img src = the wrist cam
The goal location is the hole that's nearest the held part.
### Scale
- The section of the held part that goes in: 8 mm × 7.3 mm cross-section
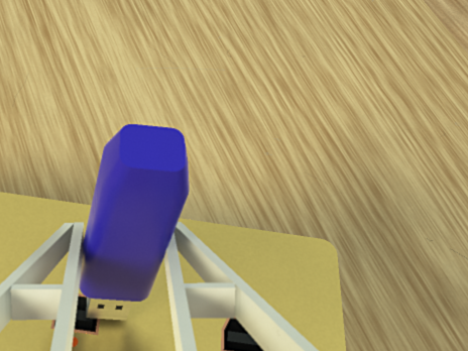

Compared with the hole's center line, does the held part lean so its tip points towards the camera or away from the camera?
away
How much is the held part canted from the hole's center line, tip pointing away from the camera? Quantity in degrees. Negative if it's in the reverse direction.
4
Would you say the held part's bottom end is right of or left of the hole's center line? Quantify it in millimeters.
right, 5 mm
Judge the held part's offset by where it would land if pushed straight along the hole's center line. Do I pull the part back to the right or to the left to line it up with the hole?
left
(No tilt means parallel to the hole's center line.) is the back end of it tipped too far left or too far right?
right
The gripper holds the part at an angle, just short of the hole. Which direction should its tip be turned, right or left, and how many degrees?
Right, 3 degrees
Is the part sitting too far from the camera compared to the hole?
Yes
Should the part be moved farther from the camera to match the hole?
No
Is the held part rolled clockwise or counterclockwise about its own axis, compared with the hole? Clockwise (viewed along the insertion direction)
counterclockwise
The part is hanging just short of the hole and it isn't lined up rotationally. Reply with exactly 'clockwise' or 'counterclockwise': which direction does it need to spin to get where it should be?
clockwise
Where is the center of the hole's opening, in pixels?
[77, 312]
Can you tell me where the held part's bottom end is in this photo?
[106, 302]
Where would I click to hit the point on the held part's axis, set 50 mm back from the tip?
[149, 157]
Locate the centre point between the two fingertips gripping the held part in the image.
[123, 232]
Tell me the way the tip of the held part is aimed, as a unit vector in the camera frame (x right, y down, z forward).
[-0.17, 0.60, 0.79]
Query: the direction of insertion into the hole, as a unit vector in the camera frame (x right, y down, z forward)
[-0.12, 0.66, 0.74]
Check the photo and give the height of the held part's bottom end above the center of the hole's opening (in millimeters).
2 mm
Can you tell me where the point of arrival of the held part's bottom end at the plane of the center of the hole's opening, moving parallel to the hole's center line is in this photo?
[105, 307]
